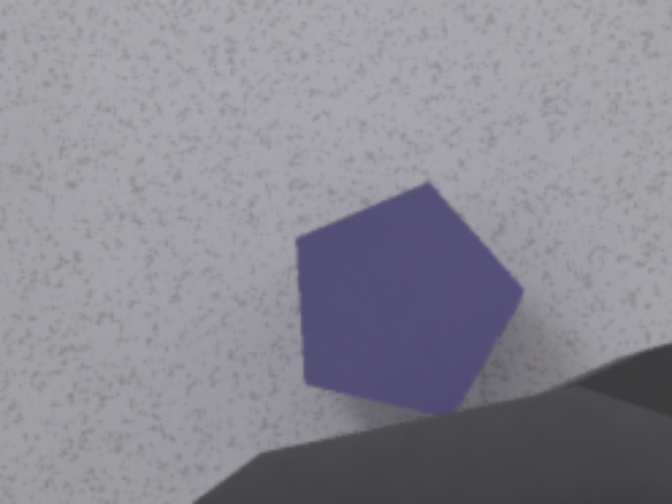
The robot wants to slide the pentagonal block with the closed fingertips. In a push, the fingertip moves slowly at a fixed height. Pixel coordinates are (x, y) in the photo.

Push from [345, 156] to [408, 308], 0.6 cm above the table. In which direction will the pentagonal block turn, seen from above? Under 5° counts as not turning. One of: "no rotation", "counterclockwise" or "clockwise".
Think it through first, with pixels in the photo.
In the photo, it goes mostly down.
The center of mass is at [406, 307]. Projected to the push's height, it's at [410, 310].
The push's line passes through the center of mass.
Pushing down, through the center of mass, slides it with almost no turn.
Answer: no rotation
